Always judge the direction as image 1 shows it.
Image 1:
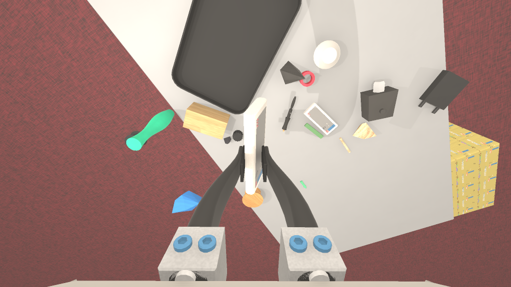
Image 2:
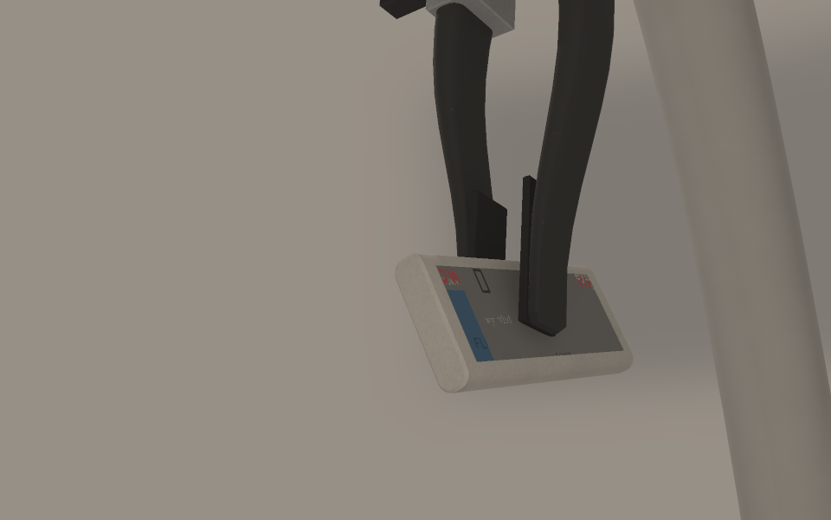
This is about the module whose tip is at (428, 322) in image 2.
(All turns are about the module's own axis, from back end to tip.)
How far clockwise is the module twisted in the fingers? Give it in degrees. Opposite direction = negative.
19
